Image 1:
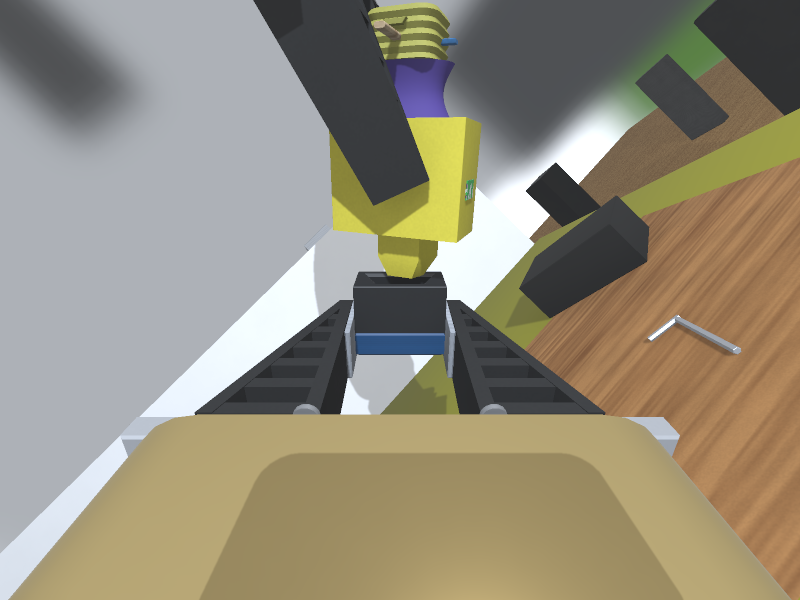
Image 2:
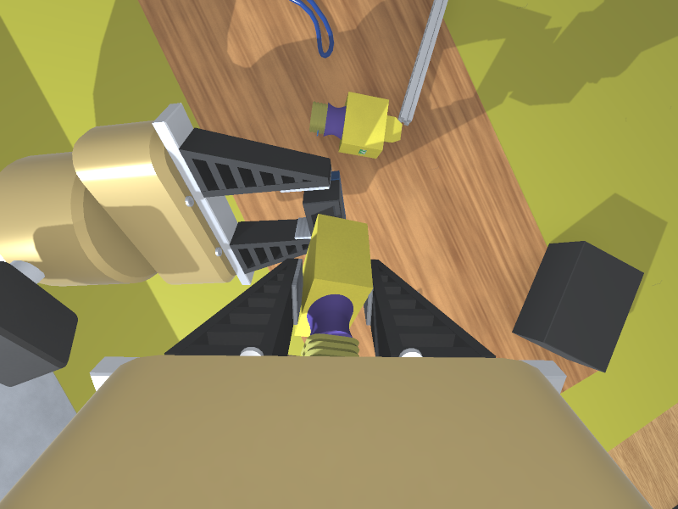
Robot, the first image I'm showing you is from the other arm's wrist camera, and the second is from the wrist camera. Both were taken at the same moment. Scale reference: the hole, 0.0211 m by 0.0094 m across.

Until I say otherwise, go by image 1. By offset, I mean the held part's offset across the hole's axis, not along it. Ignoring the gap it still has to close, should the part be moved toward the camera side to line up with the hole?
Yes

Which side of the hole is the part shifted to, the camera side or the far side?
The far side, 2.6 mm.

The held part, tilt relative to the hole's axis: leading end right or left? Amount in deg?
left, 1 deg

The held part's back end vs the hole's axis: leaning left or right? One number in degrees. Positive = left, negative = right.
-1

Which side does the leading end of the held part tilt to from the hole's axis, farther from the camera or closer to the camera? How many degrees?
0 deg

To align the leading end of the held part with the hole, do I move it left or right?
left

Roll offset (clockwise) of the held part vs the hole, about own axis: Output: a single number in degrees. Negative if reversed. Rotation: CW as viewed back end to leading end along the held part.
22

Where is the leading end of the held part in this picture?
(402, 274)

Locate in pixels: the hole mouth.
(400, 278)

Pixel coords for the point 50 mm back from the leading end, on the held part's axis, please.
(406, 105)

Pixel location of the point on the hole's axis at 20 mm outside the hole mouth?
(400, 216)

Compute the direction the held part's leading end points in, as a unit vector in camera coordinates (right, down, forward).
[-0.02, 0.93, 0.36]

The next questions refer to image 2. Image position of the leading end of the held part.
(331, 228)

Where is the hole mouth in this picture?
(325, 226)

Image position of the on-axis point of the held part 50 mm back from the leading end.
(329, 323)

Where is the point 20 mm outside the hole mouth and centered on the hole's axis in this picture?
(324, 258)

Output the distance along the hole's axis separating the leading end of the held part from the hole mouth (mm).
0.5 mm

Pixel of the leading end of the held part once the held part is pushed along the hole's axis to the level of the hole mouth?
(331, 227)

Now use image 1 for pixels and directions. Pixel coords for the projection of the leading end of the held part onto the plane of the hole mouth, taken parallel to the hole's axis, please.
(402, 276)

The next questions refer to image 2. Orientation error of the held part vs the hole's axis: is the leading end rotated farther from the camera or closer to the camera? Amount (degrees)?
closer, 1 deg

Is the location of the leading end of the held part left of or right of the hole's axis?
right

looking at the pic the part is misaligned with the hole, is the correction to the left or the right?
to the left
